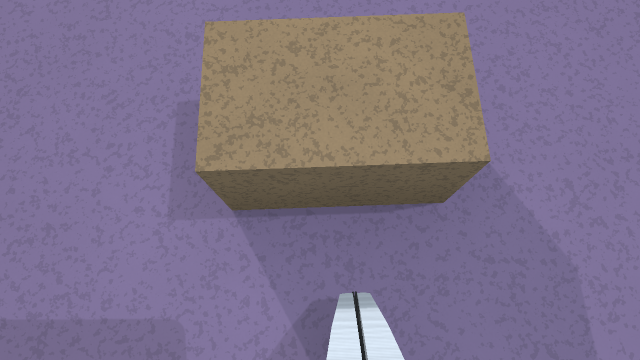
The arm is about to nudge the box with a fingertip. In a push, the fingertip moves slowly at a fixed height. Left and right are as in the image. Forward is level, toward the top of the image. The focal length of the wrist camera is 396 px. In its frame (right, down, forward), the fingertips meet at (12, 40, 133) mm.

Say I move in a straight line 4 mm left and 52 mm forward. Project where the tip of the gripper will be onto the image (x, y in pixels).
(340, 156)

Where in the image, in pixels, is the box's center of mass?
(336, 121)

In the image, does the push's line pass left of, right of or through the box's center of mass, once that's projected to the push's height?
Through it

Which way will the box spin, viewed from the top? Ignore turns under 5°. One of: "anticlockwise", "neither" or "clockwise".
neither

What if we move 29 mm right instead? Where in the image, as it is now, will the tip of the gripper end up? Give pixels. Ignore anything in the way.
(440, 300)

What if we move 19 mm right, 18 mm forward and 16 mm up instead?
(415, 237)
